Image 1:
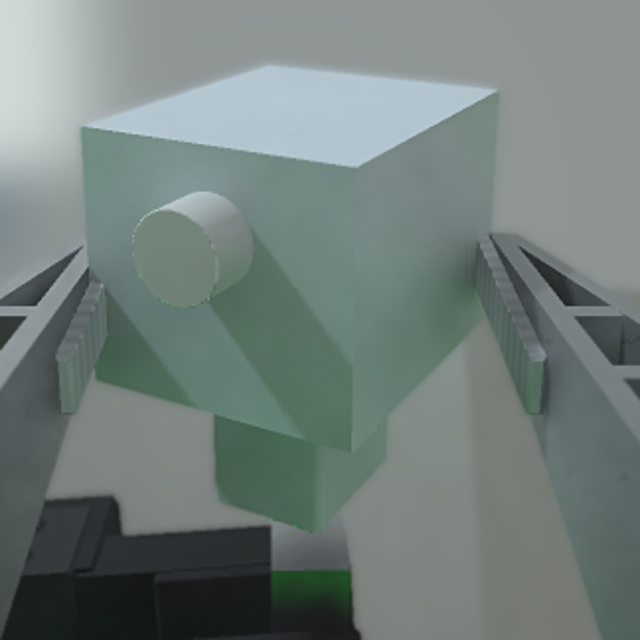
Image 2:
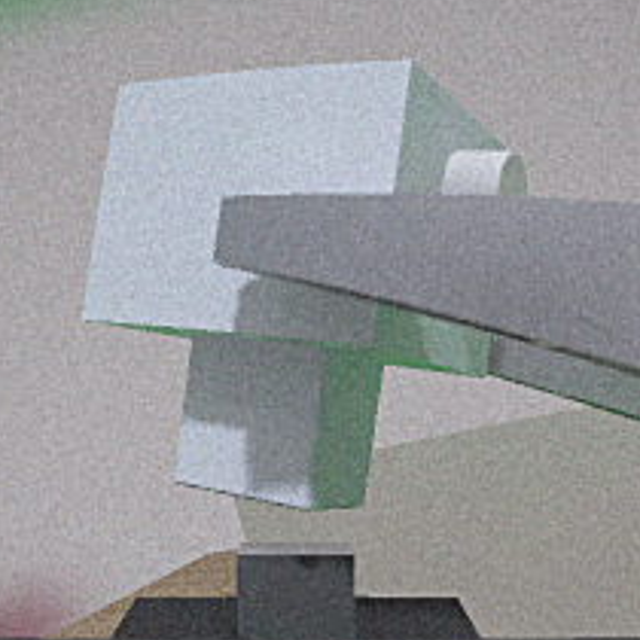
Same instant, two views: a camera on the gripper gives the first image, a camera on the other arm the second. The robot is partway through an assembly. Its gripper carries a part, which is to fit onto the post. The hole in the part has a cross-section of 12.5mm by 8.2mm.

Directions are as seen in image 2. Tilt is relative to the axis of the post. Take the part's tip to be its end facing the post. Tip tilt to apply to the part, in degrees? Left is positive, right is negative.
-8°
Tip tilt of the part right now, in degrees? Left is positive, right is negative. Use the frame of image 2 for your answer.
+8°
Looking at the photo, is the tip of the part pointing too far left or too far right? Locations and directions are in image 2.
It's pointing too far left.
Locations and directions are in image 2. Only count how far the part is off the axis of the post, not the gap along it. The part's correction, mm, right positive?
2.9 mm
